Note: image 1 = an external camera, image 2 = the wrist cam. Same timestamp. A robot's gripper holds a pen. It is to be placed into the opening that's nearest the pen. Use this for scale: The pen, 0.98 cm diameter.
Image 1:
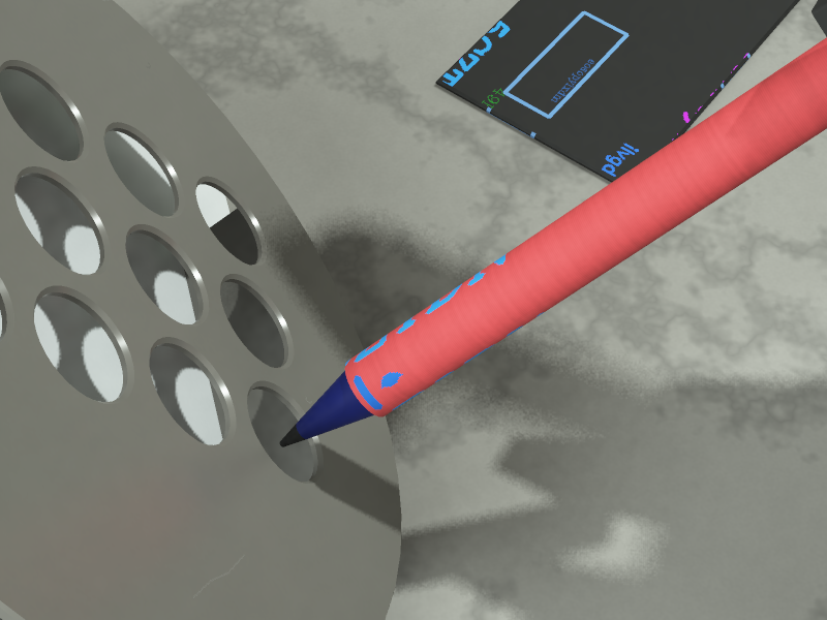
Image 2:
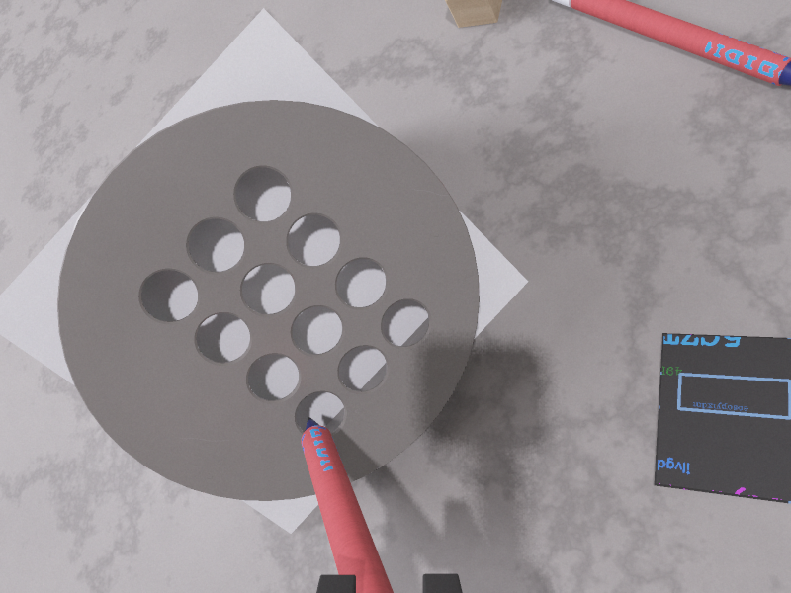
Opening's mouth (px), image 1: (286, 431)
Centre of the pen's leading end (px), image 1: (281, 444)
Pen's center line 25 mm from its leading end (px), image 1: (410, 359)
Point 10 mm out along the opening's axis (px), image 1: (336, 400)
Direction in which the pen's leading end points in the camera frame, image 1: [-0.78, 0.53, 0.35]
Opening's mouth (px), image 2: (320, 415)
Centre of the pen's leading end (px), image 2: (309, 418)
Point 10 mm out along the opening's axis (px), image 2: (325, 428)
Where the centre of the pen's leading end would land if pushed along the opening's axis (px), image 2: (309, 418)
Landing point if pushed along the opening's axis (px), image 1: (280, 444)
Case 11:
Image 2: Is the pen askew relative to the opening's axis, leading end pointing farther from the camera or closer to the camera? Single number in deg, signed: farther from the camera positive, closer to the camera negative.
1.3
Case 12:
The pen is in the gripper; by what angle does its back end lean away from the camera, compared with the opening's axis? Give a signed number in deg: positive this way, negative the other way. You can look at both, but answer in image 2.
-1.3
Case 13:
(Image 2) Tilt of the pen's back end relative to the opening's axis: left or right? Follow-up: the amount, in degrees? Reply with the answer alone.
0.9 deg right
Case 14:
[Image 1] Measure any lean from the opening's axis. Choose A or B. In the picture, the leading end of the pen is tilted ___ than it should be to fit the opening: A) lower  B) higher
A
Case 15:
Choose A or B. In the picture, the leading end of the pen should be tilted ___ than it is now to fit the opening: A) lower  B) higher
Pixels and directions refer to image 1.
B
